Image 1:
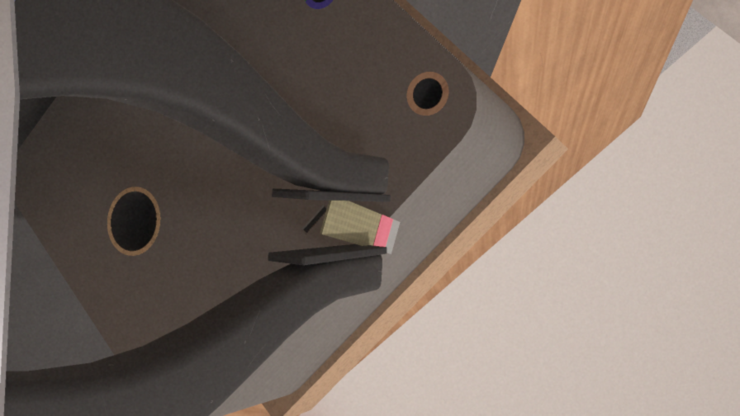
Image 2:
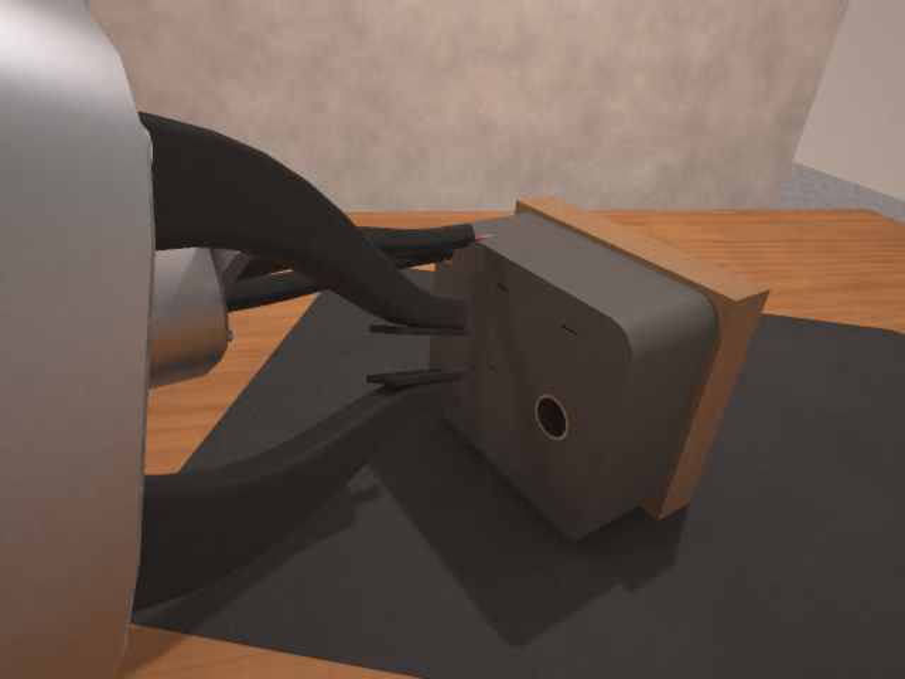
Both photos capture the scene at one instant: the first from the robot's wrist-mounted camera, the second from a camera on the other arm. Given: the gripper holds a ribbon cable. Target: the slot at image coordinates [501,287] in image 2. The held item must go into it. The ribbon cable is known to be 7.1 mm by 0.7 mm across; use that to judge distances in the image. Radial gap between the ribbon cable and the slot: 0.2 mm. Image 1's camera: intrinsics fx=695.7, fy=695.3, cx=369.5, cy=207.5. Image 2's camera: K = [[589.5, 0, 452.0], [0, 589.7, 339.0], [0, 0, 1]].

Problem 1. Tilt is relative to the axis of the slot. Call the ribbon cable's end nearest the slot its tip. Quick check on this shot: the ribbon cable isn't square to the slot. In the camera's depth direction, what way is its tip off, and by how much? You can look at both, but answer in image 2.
Toward the camera, 5°
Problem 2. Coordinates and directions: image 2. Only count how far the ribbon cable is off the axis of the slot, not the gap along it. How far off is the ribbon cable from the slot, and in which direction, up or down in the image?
20.2 mm up
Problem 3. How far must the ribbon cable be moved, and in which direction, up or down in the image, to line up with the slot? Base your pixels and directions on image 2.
20.2 mm down
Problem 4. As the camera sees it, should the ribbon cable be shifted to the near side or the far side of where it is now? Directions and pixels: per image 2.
the near side
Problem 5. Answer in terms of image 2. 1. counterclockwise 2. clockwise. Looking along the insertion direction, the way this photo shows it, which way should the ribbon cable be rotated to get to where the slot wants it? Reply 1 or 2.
2
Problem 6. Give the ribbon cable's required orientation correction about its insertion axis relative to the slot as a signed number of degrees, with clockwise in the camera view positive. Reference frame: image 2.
31°
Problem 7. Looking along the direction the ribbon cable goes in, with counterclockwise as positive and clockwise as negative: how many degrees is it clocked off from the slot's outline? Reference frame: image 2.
31°
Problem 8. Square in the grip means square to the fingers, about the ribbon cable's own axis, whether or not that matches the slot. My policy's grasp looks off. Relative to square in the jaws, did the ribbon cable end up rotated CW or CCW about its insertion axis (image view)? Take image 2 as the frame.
CW
